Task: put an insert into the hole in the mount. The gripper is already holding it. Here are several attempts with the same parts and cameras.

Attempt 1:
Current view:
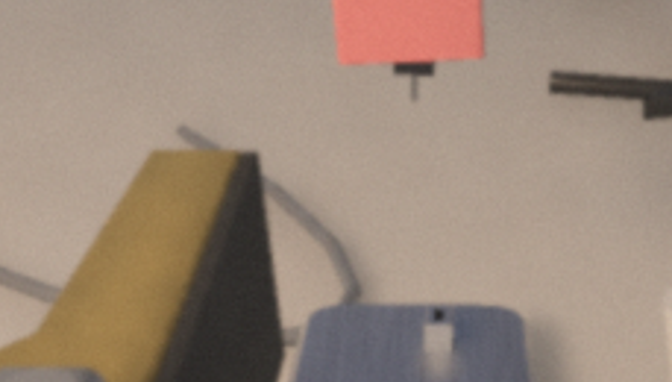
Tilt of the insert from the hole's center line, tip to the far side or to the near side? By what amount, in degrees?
0°

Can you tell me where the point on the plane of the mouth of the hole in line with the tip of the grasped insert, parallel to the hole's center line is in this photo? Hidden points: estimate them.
[415, 314]

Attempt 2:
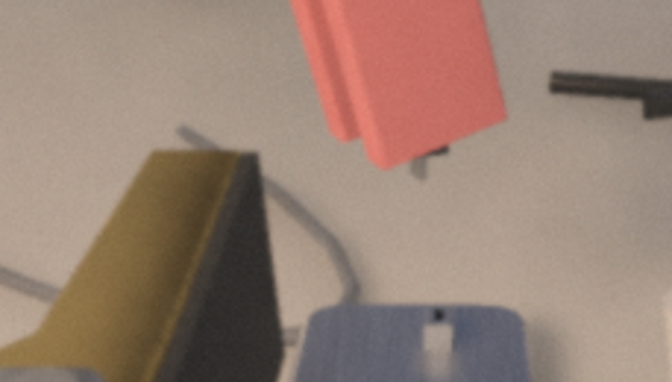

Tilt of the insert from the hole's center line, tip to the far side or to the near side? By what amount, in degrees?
0°

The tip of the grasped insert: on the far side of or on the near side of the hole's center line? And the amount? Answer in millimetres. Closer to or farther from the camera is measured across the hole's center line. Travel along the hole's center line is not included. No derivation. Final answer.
Near side, 3.6 mm

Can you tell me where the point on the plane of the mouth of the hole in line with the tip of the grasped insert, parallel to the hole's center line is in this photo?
[419, 322]

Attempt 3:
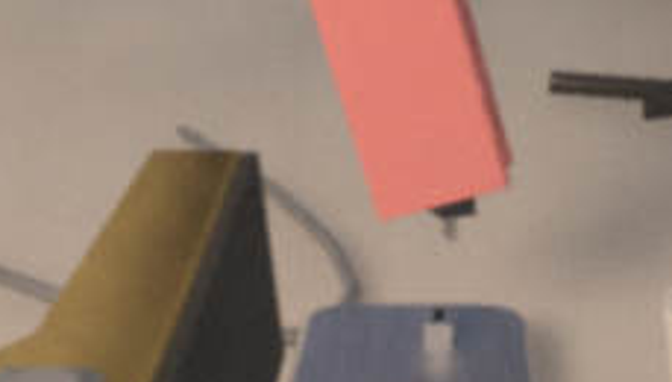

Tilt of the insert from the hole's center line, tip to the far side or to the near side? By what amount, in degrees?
Near side, 6°

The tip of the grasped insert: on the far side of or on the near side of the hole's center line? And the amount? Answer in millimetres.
Far side, 7.4 mm

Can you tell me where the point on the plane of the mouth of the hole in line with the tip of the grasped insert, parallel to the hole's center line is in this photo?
[450, 298]

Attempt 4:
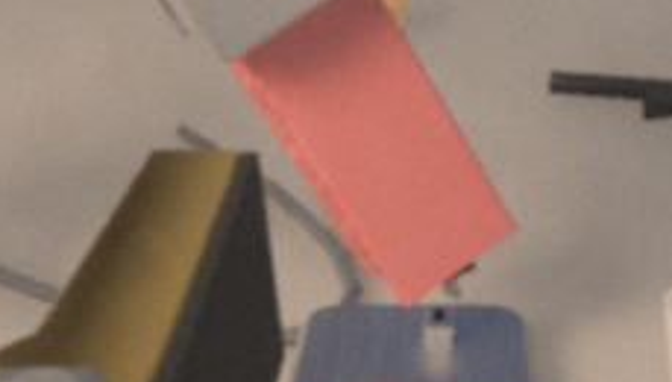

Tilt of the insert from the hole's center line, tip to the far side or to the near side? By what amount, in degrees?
0°

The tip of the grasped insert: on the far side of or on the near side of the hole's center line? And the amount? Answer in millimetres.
Near side, 1.9 mm

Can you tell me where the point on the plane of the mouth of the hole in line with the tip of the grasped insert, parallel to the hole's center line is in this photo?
[453, 319]

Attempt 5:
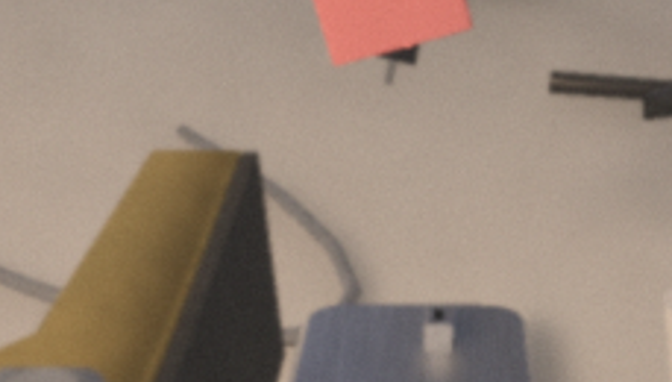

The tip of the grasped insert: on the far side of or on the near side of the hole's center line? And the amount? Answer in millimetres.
Far side, 3.2 mm

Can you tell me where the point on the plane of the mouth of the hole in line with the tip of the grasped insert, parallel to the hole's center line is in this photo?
[390, 308]

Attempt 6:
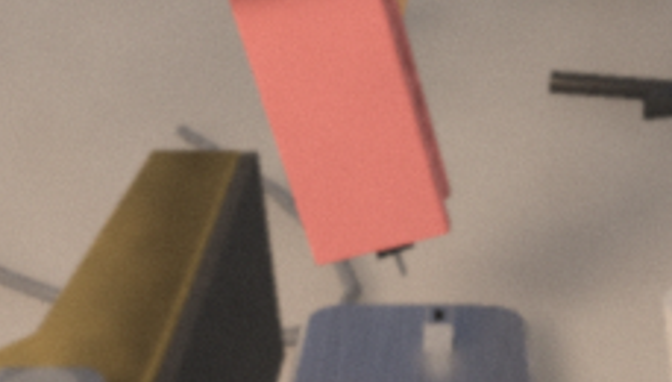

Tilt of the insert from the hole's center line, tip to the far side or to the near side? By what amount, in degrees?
Near side, 4°

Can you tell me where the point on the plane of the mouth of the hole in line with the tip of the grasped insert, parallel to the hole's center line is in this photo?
[404, 314]

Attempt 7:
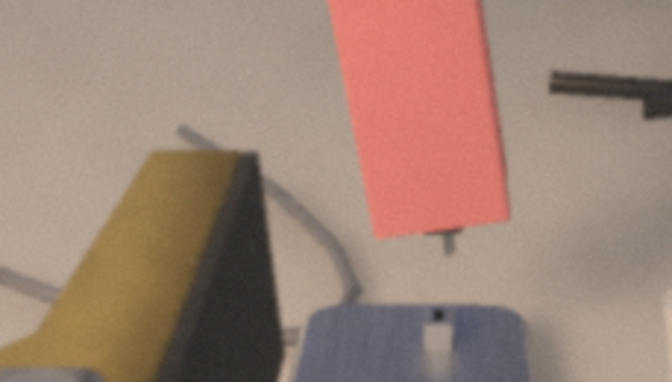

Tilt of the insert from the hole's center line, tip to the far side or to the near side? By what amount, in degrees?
Near side, 4°

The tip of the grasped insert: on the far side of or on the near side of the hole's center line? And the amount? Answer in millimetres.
Far side, 1.7 mm

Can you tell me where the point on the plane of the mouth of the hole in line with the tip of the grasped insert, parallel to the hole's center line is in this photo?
[450, 311]

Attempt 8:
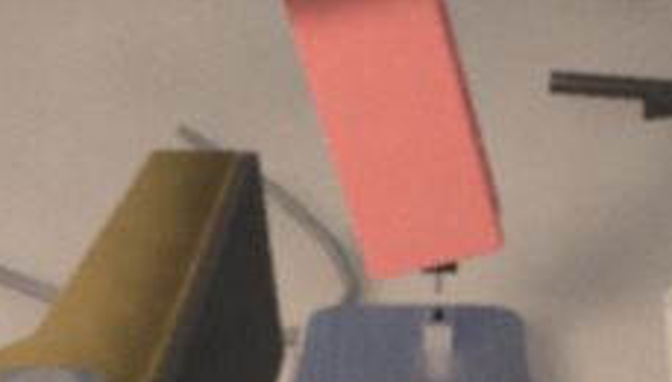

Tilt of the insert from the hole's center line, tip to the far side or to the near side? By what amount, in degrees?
0°

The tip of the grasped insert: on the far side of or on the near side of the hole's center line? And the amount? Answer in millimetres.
0.0 mm

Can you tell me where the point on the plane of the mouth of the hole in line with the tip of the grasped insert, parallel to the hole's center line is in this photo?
[438, 314]
